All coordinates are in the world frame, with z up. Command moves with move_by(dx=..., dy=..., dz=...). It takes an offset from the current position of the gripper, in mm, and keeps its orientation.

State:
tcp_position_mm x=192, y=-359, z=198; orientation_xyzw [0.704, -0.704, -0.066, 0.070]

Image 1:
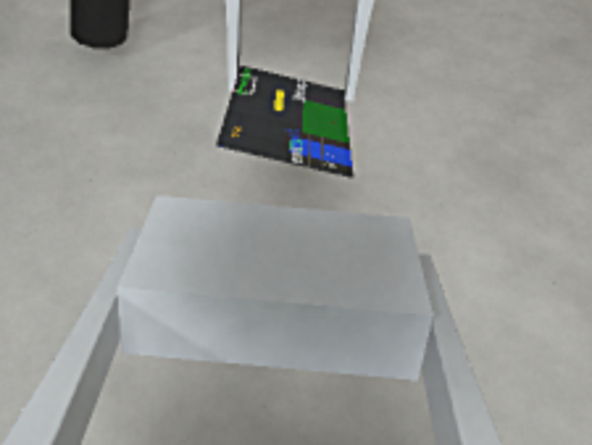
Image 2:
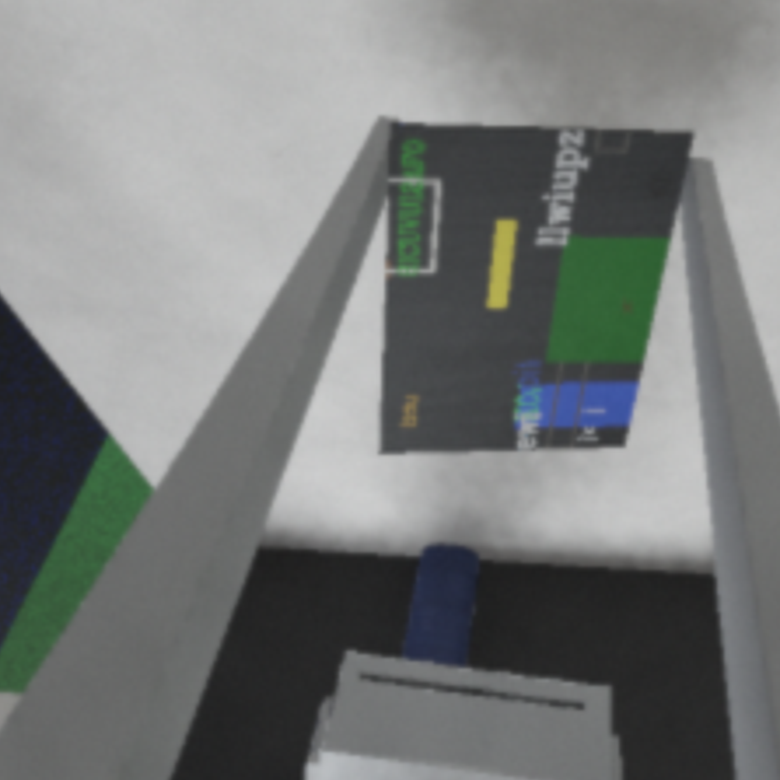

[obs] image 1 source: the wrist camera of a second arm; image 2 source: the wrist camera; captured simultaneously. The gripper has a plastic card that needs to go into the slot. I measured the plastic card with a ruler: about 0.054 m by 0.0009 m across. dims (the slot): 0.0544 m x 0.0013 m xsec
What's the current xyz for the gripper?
x=192, y=-359, z=198
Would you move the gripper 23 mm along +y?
move_by(dx=0, dy=23, dz=0)
